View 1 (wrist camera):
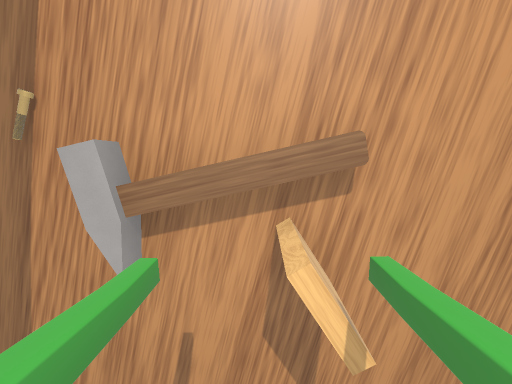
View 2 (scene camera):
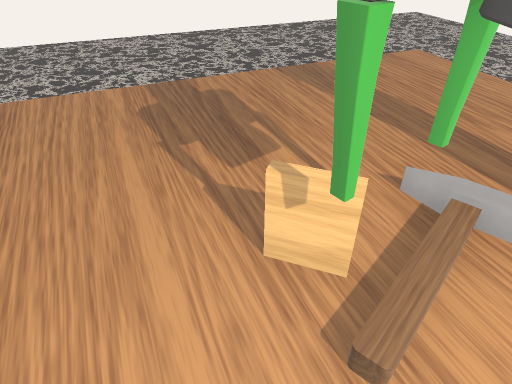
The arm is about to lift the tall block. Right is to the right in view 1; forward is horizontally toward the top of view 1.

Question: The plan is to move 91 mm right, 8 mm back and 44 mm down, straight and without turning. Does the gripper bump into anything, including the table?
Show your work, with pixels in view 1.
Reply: Path of the gripper's tip: (262, 269) to (404, 248)
Height above the table: 93 mm to 49 mm
After 67 mm, a finger hits the tall block at (283, 259).
Answer: Yes
